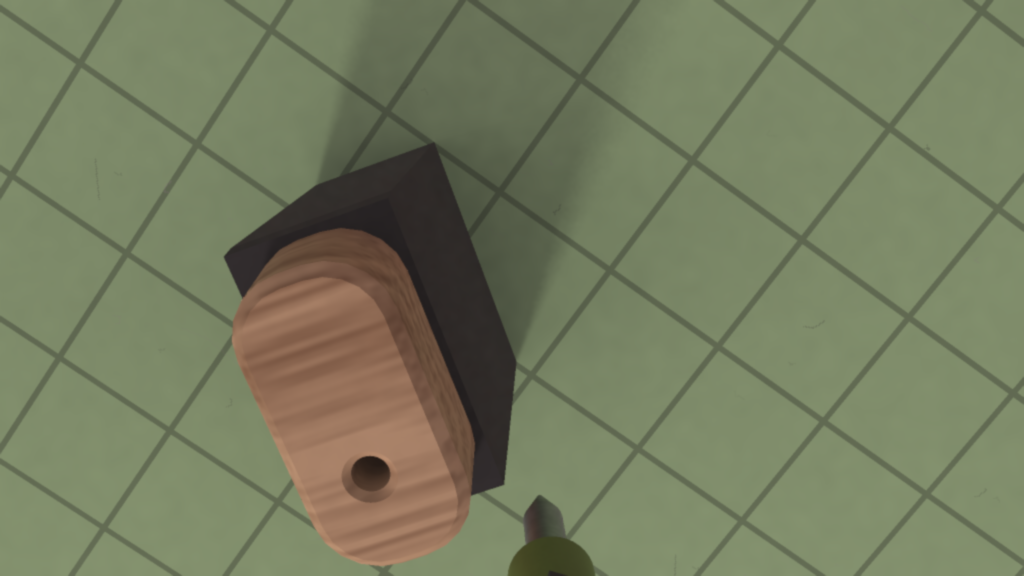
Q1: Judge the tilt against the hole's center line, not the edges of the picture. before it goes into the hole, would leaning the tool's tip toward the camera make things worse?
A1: no
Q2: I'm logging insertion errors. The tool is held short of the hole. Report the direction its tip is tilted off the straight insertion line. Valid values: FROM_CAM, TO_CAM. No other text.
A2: FROM_CAM
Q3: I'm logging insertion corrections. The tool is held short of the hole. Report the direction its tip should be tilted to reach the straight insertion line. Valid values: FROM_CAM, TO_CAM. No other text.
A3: TO_CAM
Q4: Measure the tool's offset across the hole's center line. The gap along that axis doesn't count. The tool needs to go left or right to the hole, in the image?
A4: Left
